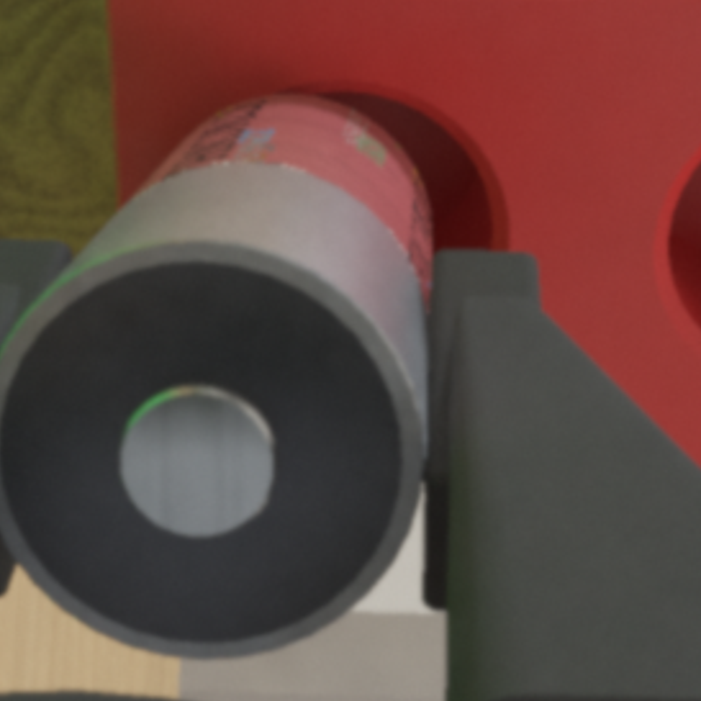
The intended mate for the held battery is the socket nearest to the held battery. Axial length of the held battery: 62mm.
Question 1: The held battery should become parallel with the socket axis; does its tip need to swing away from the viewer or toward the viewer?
Toward

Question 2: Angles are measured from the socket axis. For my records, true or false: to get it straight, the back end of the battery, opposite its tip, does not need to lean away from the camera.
False

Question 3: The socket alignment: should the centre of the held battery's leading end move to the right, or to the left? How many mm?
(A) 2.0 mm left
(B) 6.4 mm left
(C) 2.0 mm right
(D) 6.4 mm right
D

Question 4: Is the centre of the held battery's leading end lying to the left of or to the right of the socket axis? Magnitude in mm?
Left, 6.4 mm
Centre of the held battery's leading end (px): (291, 231)
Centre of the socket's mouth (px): (345, 236)
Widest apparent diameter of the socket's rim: 296 px
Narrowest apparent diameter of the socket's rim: 270 px
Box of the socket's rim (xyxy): [198, 97, 492, 367]
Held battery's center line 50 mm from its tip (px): (223, 398)
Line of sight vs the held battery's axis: 16.8°
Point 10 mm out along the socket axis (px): (338, 273)
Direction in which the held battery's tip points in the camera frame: [0.01, -0.16, 0.99]
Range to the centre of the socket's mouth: 16.4 cm
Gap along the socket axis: 3.2 mm
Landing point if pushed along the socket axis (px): (294, 221)
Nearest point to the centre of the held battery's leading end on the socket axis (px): (343, 248)
